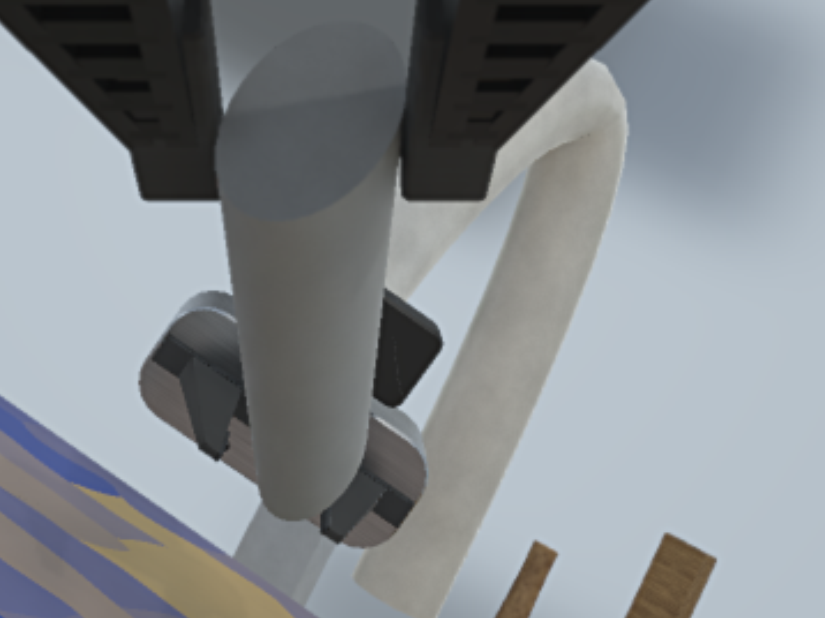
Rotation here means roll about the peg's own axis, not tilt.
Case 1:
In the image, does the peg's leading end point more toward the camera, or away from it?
away
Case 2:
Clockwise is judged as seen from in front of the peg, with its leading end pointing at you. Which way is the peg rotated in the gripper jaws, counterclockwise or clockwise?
counterclockwise
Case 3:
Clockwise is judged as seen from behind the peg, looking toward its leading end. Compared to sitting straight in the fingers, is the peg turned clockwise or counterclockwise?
clockwise
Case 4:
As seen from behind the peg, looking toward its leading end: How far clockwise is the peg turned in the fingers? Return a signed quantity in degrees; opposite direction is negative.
30
